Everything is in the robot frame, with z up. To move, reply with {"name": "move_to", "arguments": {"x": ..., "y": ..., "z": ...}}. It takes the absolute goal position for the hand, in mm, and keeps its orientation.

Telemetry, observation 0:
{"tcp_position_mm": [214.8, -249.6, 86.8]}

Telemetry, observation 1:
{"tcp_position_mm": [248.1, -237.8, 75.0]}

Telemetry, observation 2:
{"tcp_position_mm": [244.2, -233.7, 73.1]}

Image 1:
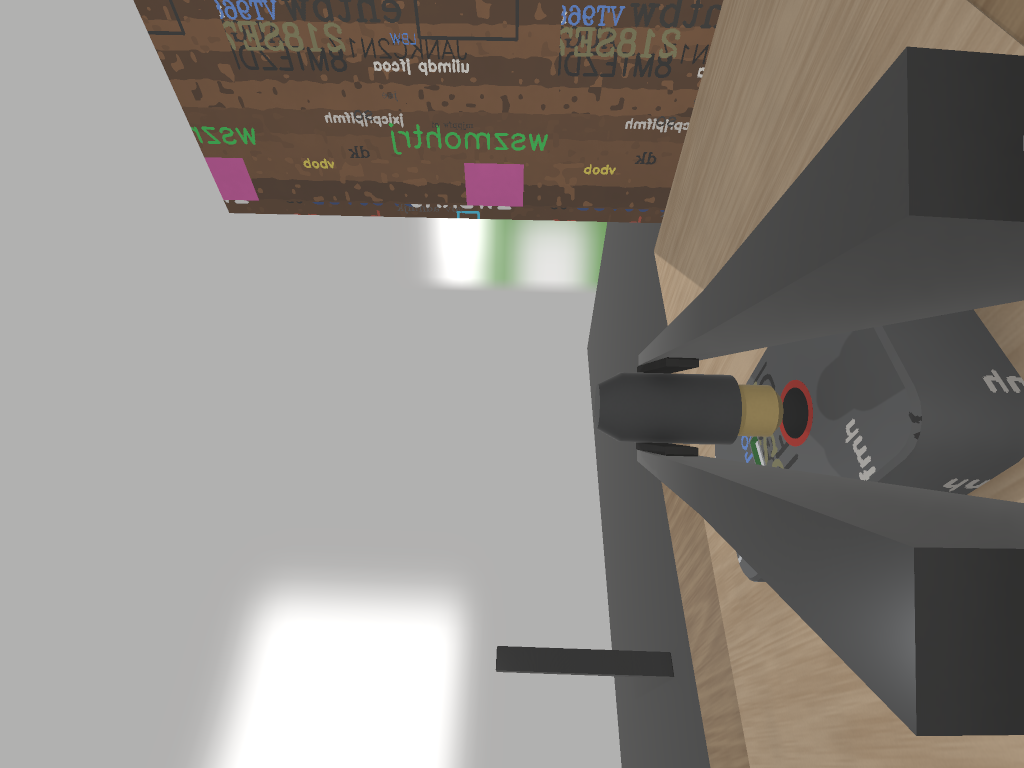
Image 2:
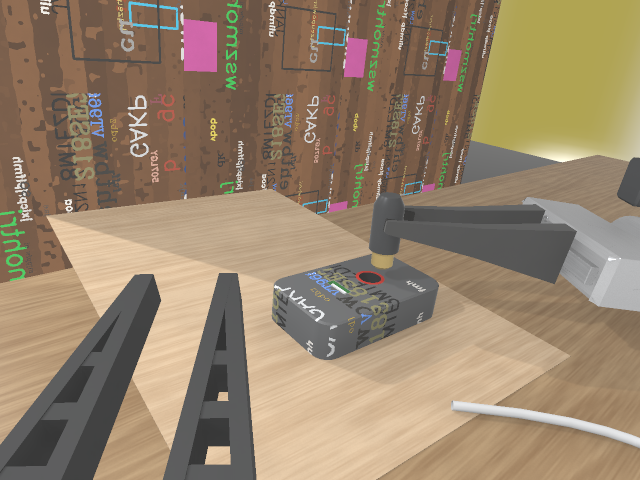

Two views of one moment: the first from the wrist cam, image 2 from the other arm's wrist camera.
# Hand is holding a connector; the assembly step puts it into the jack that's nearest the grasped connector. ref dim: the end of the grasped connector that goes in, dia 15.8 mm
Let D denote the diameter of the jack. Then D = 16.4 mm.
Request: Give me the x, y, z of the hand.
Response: [244.2, -233.7, 73.1]
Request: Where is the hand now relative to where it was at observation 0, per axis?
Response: [29.4, 15.9, -13.7]
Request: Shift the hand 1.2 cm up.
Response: {"name": "move_to", "arguments": {"x": 244.2, "y": -233.7, "z": 85.1}}
